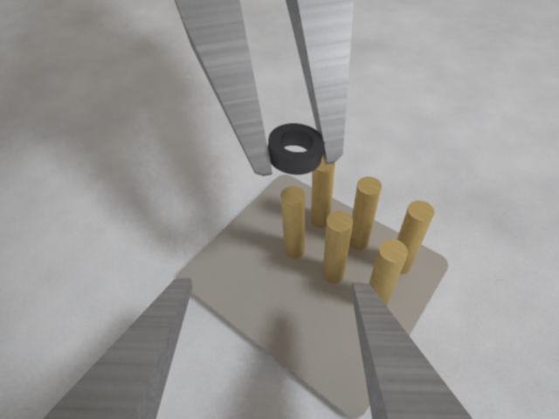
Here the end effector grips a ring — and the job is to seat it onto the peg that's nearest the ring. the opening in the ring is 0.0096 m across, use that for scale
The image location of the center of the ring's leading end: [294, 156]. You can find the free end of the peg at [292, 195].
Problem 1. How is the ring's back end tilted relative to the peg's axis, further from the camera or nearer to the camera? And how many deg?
2 degrees further
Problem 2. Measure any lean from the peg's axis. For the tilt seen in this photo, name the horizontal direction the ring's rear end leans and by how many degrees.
Right, 7°
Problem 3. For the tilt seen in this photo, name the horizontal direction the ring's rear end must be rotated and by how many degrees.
Left, 7°
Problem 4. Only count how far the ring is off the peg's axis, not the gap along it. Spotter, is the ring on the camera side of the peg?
Yes
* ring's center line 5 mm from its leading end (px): [296, 143]
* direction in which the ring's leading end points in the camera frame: [-0.07, 0.64, 0.76]
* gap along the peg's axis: 24.9 mm
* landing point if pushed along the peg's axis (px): [296, 209]
